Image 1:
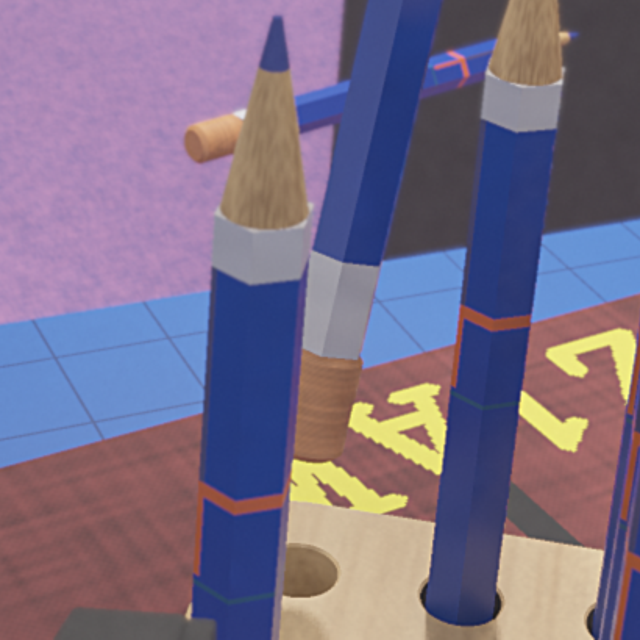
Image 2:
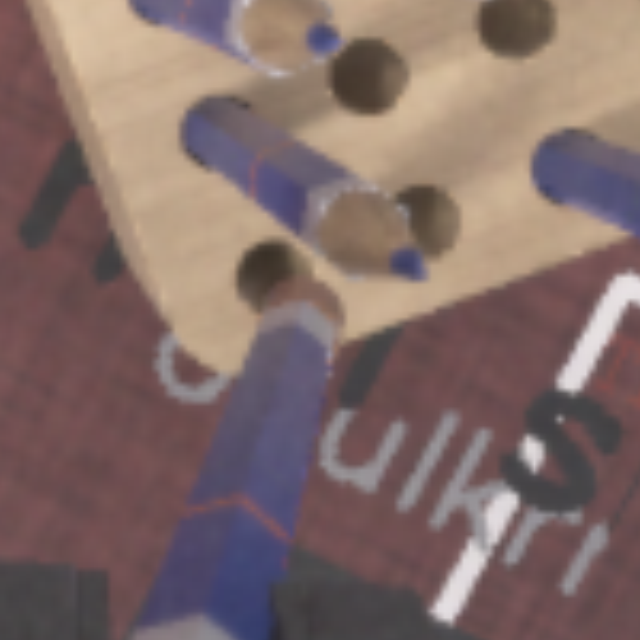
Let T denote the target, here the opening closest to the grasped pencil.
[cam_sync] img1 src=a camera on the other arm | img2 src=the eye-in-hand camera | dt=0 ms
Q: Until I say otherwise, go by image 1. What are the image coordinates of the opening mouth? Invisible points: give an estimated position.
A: [297, 570]

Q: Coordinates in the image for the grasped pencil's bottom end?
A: [302, 451]

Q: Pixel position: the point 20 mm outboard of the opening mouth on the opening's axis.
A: [309, 434]

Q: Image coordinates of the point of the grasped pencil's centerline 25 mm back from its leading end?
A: [347, 254]

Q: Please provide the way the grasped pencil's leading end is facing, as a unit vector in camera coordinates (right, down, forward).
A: [-0.22, 0.97, 0.12]

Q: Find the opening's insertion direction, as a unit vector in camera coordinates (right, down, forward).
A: [-0.08, 0.92, 0.37]

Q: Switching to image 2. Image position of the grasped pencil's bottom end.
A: [304, 313]

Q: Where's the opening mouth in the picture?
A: [275, 278]

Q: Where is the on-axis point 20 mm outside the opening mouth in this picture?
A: [310, 312]

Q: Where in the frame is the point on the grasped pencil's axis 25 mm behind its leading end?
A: [289, 363]

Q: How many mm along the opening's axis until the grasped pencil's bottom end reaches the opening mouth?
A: 17.2 mm

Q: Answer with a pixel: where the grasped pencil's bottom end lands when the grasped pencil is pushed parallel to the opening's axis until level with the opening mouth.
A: [274, 283]

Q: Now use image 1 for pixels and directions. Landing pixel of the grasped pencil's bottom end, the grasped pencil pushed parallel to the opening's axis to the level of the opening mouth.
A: [293, 567]

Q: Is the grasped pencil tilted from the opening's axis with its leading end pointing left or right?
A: Left

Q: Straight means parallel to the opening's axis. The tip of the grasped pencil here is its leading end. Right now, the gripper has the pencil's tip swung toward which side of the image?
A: Left

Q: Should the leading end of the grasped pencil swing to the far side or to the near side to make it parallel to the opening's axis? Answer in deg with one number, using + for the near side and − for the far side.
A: -15

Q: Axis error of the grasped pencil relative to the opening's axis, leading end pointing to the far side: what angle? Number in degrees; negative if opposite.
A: -15

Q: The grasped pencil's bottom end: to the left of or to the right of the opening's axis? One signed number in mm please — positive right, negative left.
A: -0.6

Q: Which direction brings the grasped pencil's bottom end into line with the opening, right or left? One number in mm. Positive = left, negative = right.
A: -0.6
